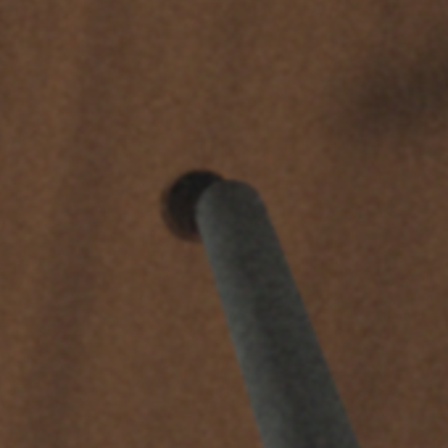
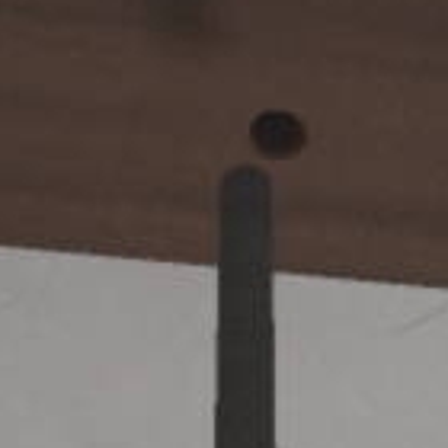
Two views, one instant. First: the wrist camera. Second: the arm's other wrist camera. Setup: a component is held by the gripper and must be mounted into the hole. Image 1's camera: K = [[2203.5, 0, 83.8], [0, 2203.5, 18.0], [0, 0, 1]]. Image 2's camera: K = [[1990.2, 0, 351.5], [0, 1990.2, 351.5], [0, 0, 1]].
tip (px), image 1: (230, 212)
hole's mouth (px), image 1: (201, 204)
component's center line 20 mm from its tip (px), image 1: (273, 337)
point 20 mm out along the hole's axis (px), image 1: (219, 316)
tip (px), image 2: (246, 186)
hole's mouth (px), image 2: (275, 134)
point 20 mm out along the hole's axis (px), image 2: (276, 290)
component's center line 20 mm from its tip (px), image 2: (245, 345)
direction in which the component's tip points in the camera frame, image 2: [-0.04, -0.65, 0.76]
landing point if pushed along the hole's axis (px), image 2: (247, 122)
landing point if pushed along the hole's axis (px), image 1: (222, 169)
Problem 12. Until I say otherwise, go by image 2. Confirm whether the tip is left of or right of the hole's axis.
left
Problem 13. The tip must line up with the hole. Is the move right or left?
right
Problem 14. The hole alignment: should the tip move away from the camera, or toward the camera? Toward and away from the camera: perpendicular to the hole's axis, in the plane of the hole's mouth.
away
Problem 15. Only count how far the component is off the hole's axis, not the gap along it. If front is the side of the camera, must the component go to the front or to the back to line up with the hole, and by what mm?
To the back, 1.2 mm.
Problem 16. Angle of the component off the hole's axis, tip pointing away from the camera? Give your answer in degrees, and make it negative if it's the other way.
3
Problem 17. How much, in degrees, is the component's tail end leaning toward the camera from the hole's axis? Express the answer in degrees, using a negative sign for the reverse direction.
3
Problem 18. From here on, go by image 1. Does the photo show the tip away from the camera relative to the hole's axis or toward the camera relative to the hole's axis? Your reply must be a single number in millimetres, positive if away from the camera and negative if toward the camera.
-2.1
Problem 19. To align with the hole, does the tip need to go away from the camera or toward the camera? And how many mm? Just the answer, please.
2.1 mm away
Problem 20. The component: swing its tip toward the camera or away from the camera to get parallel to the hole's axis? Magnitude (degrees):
1° away
